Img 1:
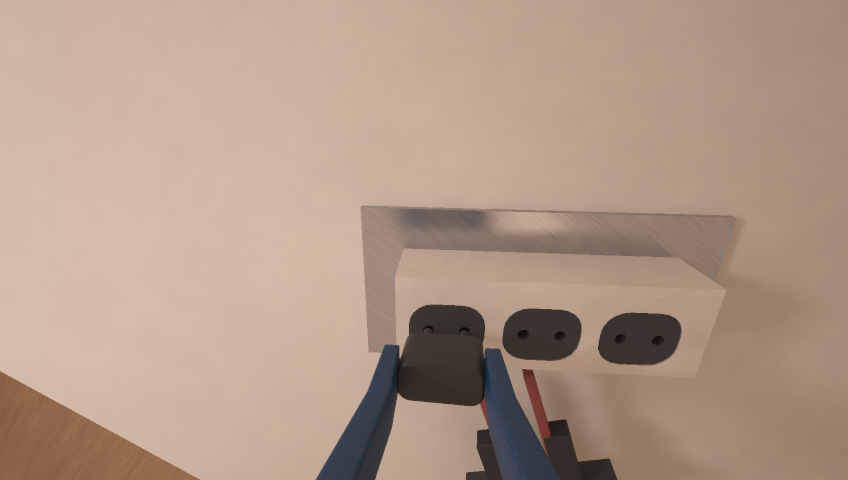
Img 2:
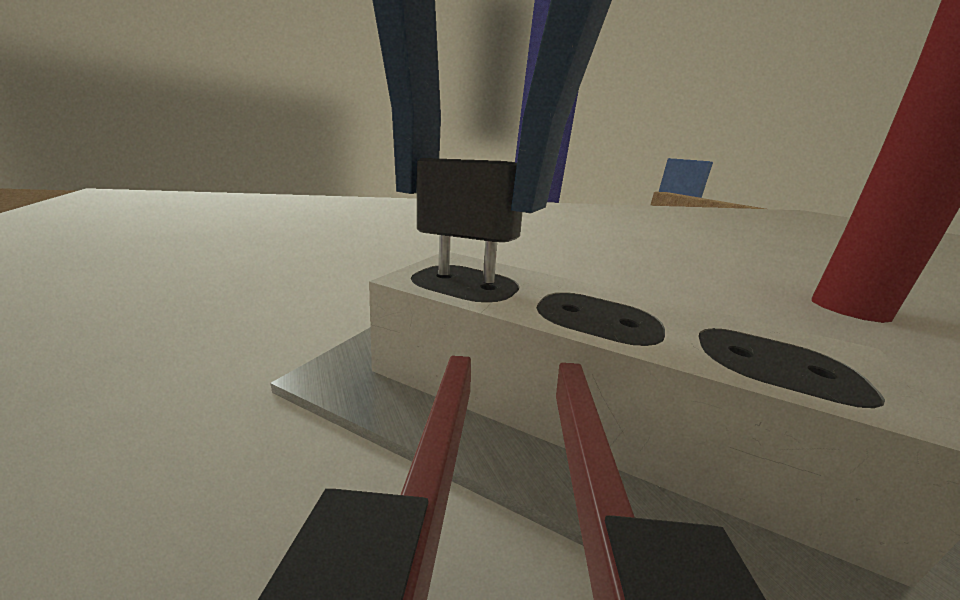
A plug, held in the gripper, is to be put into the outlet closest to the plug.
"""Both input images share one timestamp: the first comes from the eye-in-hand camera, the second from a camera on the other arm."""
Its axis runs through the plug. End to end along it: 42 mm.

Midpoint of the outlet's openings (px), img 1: (446,331)
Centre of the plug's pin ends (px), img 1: (446,332)
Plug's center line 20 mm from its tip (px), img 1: (443,354)
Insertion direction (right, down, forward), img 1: [0.06, -0.36, 0.93]
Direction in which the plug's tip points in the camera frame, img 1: [0.12, -0.29, 0.95]
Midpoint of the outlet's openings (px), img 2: (465,281)
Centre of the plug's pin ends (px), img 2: (465,278)
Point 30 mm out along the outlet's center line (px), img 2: (472,200)
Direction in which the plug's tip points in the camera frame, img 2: [-0.06, 0.95, 0.30]
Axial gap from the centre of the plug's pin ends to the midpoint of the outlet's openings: 1 mm
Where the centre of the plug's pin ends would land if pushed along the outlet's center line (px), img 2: (465,281)
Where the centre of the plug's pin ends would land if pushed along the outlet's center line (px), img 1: (446,331)
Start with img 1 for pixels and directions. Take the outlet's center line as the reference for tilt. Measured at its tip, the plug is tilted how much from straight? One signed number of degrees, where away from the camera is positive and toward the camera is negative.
+4°
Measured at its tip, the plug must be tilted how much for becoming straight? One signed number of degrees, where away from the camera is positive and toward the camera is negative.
-4°
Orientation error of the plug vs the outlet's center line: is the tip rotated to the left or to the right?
Right
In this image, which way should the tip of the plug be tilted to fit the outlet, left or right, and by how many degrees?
Left, 4 degrees
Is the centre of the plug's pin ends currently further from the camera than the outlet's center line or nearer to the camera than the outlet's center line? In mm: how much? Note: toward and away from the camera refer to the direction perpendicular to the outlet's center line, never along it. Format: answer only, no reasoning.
0 mm
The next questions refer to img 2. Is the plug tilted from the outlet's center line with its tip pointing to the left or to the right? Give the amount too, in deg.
2 deg right
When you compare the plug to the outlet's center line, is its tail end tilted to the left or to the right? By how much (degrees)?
2 deg left
